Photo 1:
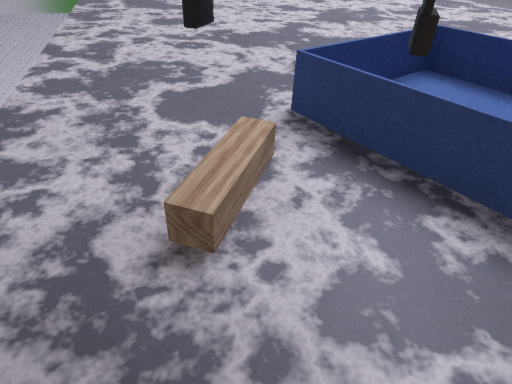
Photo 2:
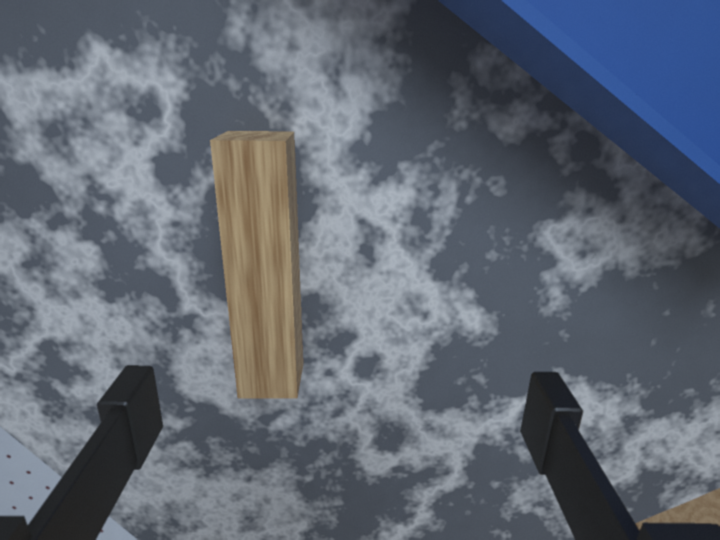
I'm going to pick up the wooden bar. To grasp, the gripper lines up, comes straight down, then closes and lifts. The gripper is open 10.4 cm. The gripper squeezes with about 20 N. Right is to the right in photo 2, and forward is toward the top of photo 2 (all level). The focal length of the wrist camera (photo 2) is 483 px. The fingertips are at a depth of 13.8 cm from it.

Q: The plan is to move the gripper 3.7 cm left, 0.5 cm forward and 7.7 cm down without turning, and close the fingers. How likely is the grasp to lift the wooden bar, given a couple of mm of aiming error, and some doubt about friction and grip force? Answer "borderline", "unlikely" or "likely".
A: borderline

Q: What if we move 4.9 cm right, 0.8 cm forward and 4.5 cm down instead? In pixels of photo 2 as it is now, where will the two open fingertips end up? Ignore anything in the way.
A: (337, 298) and (621, 303)
